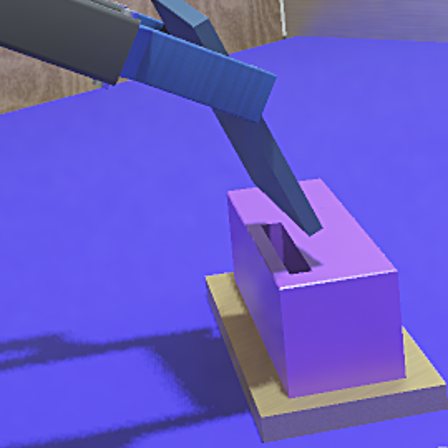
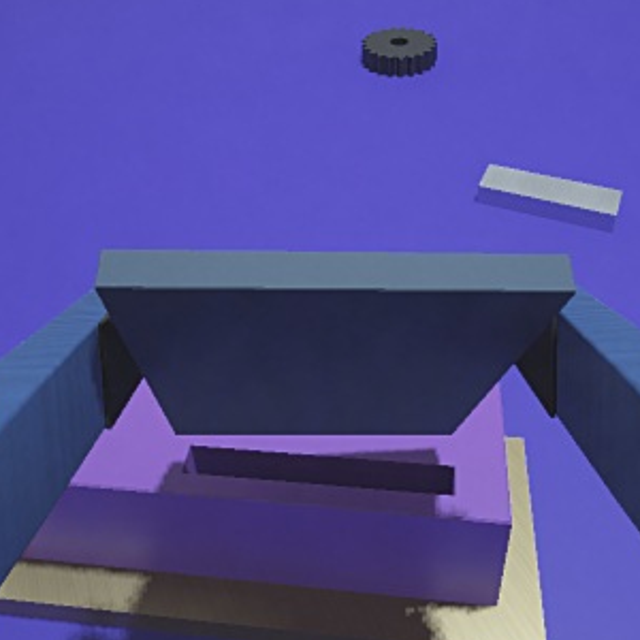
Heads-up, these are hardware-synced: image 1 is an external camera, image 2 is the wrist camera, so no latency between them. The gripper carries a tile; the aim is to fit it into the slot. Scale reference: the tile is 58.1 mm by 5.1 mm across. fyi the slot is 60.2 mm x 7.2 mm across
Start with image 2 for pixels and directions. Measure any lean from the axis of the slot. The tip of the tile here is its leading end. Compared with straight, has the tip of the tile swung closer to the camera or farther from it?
farther
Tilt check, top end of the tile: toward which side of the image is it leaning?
Right
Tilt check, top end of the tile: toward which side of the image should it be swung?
Left
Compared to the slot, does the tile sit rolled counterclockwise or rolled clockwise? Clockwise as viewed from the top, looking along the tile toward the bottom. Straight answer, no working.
Counterclockwise
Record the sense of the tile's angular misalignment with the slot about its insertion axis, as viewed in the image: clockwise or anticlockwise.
anticlockwise
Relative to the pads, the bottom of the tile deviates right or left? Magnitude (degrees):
4 deg left
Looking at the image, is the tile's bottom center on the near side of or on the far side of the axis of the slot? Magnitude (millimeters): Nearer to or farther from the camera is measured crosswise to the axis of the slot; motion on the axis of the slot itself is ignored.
1.7 mm to the far side
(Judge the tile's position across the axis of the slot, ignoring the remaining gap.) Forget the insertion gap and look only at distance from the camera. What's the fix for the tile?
Move it toward the camera.
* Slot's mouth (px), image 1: (285, 246)
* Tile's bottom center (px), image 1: (286, 204)
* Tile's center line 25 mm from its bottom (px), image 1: (252, 143)
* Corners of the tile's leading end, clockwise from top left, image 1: (253, 183), (266, 175), (323, 228), (309, 237)
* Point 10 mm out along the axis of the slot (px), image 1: (282, 217)
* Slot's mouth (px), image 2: (317, 469)
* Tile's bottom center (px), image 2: (314, 423)
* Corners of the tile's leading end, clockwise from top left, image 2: (177, 410), (449, 411), (451, 435), (175, 435)
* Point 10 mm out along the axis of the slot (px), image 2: (314, 441)
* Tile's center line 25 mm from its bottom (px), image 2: (319, 390)
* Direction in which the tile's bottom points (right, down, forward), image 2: [-0.04, 0.51, 0.86]
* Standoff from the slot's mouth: 14.0 mm
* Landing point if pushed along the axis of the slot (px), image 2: (318, 462)
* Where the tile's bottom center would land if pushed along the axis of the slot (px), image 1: (290, 246)
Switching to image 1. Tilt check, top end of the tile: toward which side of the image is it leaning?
Left
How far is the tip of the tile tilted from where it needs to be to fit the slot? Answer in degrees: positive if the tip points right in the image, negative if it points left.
+21°
